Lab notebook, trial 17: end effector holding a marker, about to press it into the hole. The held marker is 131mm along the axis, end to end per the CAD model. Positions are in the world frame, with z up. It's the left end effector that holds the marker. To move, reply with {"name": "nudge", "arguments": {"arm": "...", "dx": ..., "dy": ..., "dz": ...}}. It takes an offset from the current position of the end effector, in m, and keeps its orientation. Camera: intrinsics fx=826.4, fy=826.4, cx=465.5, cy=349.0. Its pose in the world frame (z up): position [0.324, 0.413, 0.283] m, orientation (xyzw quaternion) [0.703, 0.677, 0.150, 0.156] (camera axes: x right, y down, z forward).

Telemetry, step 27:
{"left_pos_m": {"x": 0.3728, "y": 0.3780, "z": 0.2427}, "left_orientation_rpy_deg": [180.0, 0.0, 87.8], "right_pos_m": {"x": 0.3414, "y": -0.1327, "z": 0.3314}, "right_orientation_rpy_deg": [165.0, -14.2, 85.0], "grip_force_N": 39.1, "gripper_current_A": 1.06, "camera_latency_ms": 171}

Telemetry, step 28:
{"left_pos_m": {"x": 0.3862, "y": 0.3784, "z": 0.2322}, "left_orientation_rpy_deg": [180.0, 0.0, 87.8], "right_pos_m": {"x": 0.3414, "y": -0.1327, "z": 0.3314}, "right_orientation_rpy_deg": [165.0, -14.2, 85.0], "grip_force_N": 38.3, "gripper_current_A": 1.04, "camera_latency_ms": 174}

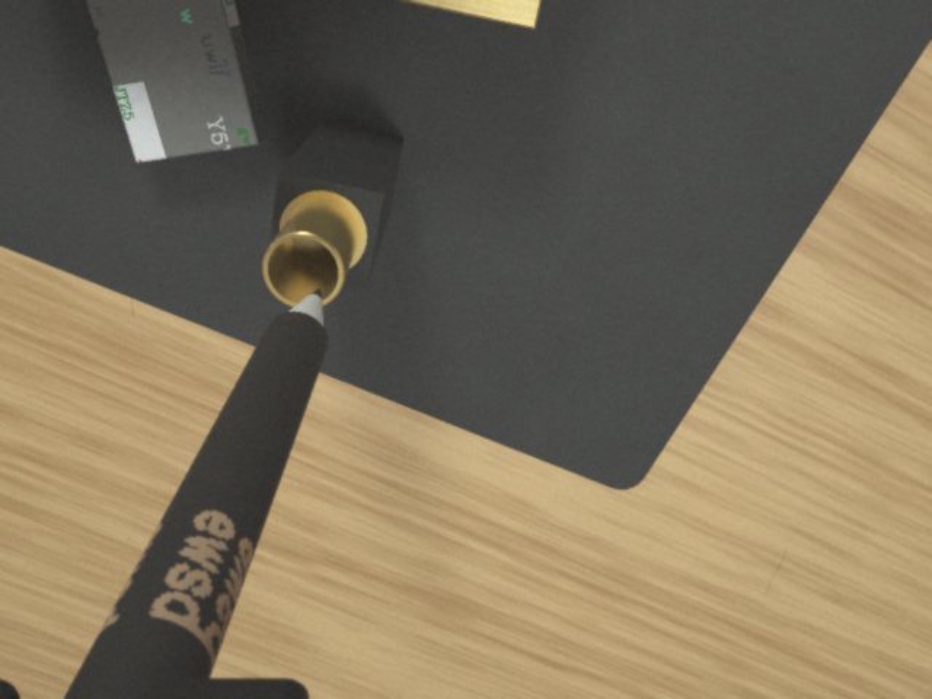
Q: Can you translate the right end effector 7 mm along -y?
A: {"name": "nudge", "arguments": {"arm": "right", "dx": 0.0000, "dy": -0.0070, "dz": 0.0000}}
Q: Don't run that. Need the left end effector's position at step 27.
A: {"x": 0.3728, "y": 0.3780, "z": 0.2427}
